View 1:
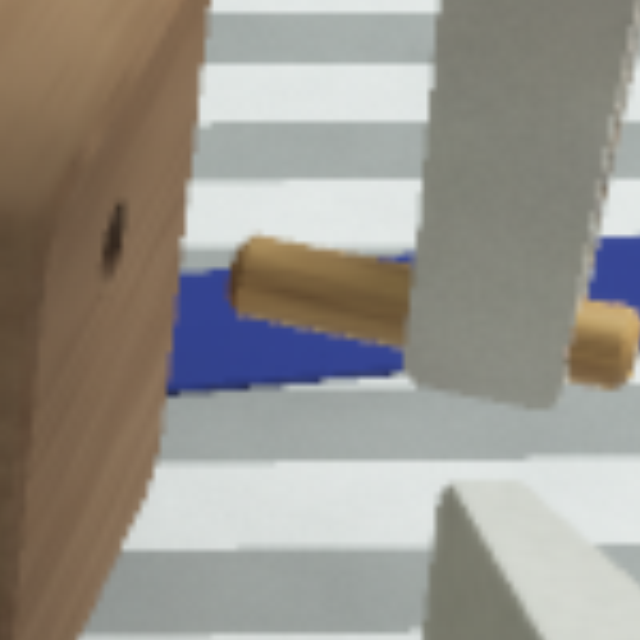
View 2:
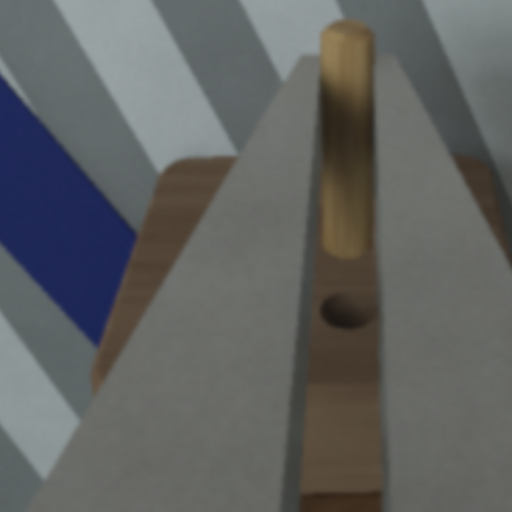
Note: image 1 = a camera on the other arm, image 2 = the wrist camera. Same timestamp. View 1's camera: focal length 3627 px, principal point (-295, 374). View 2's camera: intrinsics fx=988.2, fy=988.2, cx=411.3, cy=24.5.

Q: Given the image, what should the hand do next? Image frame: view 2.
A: It's lined up and straight, so push it straight in.
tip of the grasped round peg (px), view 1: (234, 272)
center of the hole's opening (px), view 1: (112, 249)
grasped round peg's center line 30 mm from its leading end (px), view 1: (563, 337)
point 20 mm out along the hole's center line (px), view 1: (325, 291)
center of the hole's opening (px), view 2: (348, 309)
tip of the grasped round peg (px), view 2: (348, 248)
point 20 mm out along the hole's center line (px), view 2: (348, 200)
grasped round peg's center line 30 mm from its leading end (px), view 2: (347, 69)
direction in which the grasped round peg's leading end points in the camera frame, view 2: [-0.02, 0.92, 0.39]
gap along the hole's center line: 11.5 mm
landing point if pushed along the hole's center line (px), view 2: (348, 310)
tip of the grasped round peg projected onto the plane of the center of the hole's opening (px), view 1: (112, 248)
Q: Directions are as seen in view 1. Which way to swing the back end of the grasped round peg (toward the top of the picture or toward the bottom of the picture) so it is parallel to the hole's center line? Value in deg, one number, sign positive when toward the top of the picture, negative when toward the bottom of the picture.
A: 0.0
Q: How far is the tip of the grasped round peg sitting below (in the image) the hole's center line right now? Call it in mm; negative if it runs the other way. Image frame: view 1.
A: -0.1
